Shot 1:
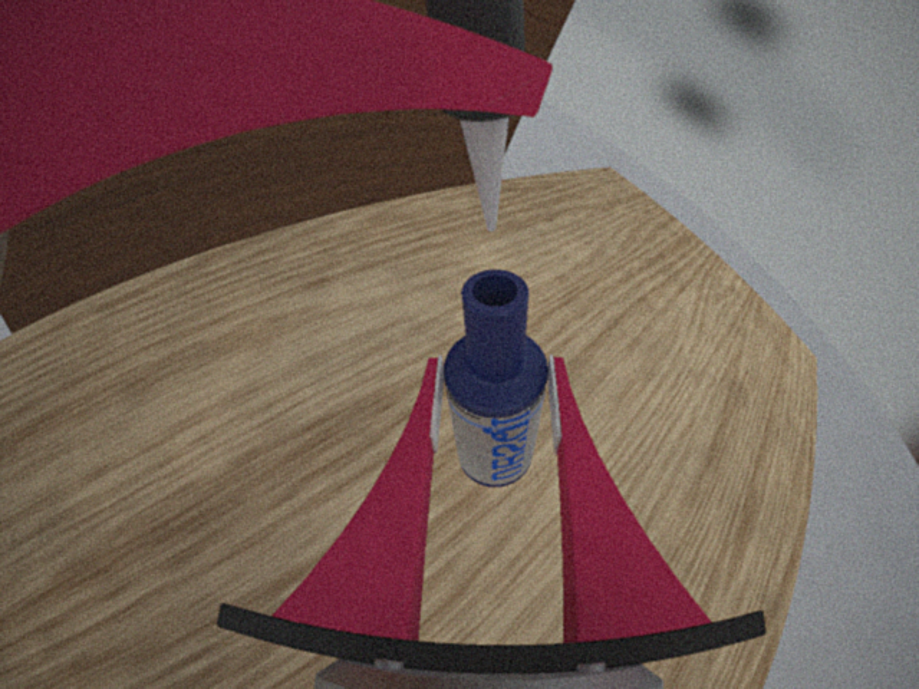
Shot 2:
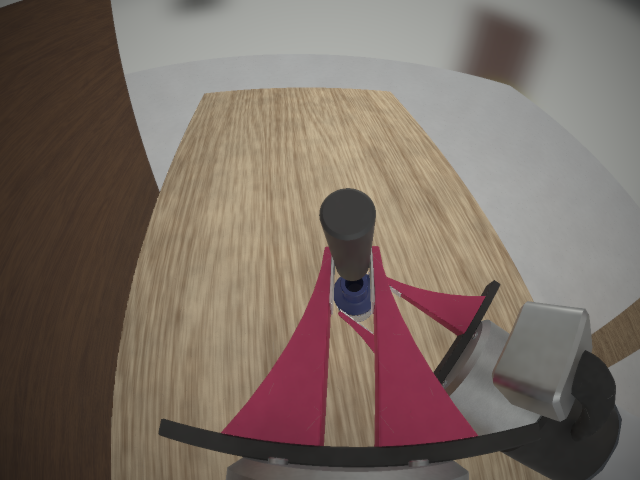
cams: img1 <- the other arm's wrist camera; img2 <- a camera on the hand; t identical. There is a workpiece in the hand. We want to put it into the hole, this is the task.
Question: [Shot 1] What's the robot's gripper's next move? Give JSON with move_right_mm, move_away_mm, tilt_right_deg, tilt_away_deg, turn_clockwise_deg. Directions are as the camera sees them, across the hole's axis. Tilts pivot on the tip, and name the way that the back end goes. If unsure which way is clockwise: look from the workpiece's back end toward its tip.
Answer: {"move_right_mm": 0.5, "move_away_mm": 0.5, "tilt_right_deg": 1, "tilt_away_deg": 2, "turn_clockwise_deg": 0}
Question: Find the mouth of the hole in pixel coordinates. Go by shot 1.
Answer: [495, 290]
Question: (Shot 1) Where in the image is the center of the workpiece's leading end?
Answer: [491, 228]
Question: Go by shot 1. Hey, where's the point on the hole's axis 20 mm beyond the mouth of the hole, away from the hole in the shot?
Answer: [493, 218]
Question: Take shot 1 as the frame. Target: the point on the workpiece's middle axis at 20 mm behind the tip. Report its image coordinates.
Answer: [485, 139]
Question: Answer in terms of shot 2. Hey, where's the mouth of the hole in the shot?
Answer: [354, 282]
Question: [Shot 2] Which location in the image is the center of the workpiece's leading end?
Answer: [353, 276]
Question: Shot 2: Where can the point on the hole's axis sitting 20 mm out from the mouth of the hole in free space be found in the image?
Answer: [353, 274]
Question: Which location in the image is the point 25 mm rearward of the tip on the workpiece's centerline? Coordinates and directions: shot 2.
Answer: [352, 265]
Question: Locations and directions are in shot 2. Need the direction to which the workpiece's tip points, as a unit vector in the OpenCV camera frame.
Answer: [0.13, 0.32, 0.94]
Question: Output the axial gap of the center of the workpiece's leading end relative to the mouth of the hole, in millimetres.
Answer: 18
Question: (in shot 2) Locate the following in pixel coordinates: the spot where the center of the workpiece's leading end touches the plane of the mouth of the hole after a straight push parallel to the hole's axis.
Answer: [354, 284]
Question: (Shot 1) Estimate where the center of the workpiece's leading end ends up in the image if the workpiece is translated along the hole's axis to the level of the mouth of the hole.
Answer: [492, 291]
